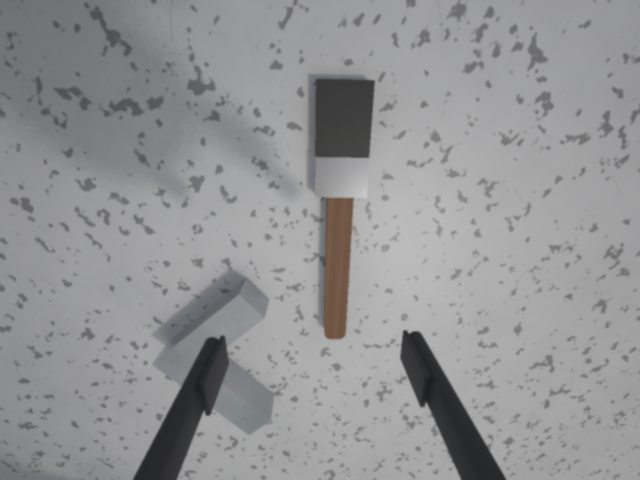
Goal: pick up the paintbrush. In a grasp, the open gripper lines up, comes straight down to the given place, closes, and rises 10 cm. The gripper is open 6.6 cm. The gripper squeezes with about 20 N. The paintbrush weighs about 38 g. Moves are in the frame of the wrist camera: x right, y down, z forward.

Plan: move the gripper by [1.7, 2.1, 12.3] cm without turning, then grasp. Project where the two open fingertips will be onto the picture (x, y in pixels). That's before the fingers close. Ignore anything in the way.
[298, 315] and [378, 313]

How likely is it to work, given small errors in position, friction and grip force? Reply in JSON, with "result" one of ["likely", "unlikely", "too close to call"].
{"result": "likely"}
